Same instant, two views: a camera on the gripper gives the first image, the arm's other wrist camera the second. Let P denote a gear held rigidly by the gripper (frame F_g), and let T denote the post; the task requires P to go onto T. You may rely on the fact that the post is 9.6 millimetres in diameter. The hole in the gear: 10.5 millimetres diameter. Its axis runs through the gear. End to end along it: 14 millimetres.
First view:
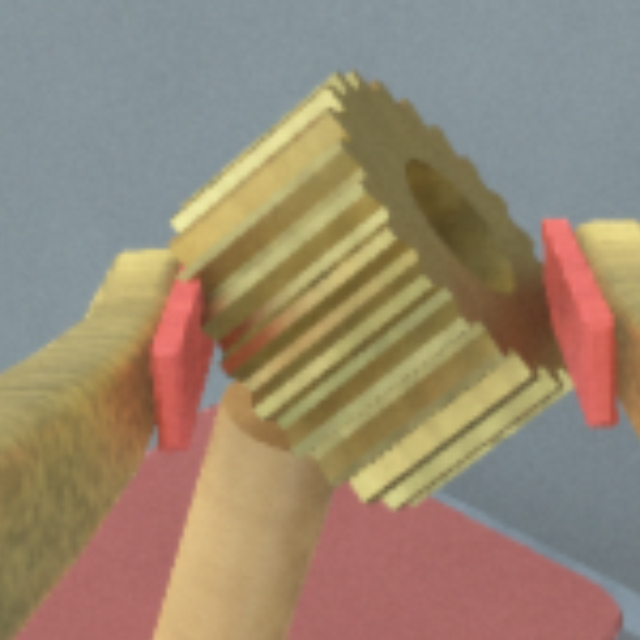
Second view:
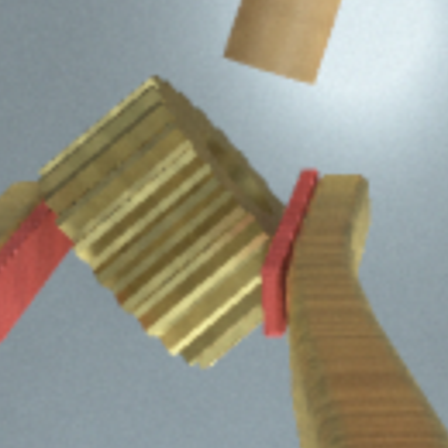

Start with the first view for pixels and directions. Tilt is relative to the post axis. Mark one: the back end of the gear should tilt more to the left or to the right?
left
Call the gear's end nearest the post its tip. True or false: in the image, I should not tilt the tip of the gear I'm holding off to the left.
True
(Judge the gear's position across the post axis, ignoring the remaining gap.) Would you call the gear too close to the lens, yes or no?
Yes
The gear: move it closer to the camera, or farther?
Farther
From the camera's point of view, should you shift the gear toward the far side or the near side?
The far side
